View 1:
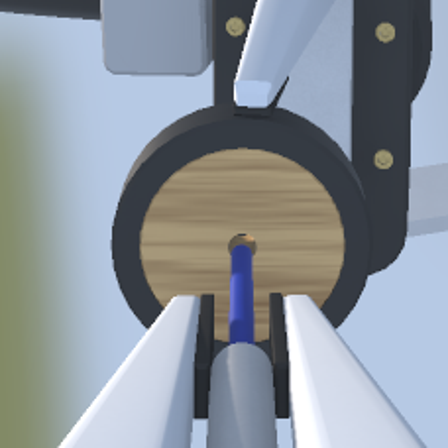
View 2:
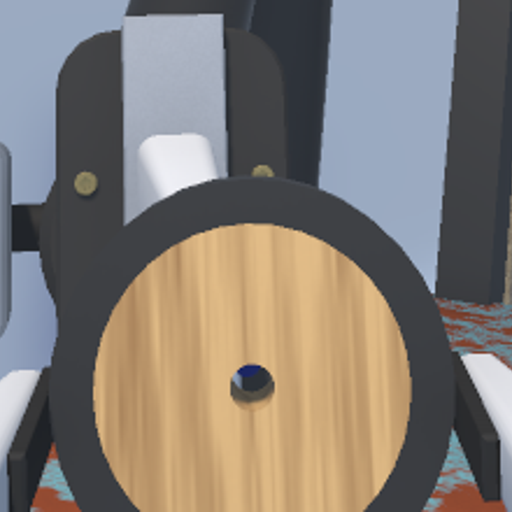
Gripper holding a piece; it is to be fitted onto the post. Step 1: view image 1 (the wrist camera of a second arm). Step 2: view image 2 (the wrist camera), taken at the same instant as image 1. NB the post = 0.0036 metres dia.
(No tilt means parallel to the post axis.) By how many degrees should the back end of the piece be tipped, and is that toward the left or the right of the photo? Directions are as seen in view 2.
7°, toward the right.
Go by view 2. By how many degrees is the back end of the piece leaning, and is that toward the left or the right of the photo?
7°, toward the left.
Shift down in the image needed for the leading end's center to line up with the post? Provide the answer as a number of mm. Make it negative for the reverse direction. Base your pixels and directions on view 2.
-0.1
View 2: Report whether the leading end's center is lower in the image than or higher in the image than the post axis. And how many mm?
lower, 0.1 mm
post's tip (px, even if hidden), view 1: (241,253)
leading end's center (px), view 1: (242,247)
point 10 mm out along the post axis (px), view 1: (241,235)
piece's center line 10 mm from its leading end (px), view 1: (242,223)
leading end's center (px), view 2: (251,369)
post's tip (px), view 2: (247,363)
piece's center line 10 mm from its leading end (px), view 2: (252,387)
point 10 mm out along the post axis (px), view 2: (258,379)
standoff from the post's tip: 3.4 mm
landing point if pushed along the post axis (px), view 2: (248,364)
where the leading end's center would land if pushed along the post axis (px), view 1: (242,253)
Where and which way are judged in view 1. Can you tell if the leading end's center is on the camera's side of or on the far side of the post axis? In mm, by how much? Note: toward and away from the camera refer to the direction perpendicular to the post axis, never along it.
far side, 0.1 mm
